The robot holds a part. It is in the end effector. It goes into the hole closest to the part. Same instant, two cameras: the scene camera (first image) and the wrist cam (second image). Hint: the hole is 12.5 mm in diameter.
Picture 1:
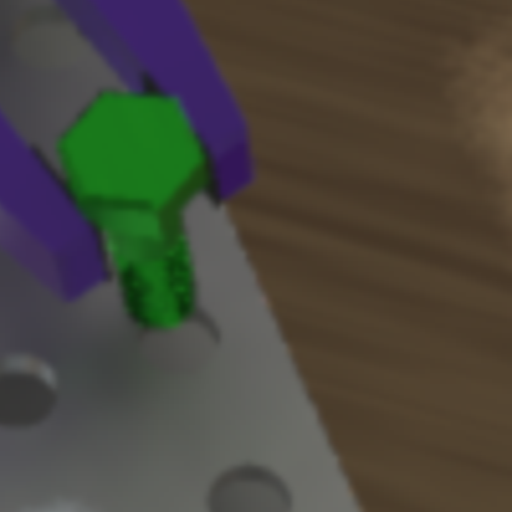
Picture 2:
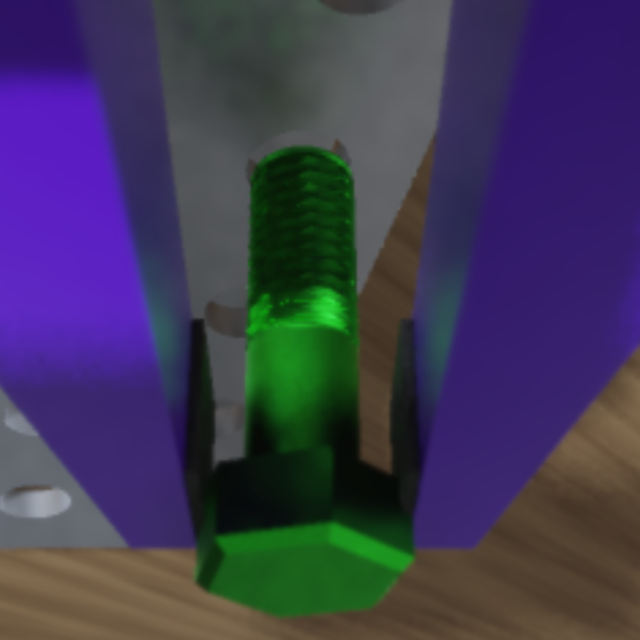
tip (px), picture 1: x=160, y=297
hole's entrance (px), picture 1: x=179, y=338
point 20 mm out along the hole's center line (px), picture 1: x=180, y=272
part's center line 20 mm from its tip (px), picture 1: x=148, y=238
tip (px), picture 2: x=302, y=179
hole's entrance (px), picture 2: x=297, y=168
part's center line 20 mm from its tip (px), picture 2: x=302, y=324
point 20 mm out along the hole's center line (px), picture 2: x=319, y=304
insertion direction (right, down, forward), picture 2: [-0.12, -0.87, 0.48]
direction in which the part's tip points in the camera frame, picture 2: [0.00, -0.87, 0.48]
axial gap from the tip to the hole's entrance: 5.9 mm
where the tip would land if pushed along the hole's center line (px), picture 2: x=296, y=140
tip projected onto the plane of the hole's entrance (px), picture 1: x=160, y=316
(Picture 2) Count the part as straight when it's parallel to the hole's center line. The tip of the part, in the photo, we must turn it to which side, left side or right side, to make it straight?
left
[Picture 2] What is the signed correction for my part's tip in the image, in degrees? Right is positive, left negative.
-7°
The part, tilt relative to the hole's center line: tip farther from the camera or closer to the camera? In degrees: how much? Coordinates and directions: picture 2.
1 deg farther
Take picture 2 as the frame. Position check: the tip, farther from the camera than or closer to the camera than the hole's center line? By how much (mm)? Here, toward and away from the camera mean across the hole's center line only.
4.7 mm closer
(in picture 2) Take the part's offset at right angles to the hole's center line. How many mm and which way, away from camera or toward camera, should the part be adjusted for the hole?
4.7 mm away from the camera.
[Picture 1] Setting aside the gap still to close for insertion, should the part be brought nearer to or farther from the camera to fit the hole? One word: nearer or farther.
nearer
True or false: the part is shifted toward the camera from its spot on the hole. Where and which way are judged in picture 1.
False
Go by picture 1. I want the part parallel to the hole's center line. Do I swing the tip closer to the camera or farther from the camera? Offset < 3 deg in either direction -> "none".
closer
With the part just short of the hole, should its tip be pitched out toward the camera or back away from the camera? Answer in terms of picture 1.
Out toward the camera
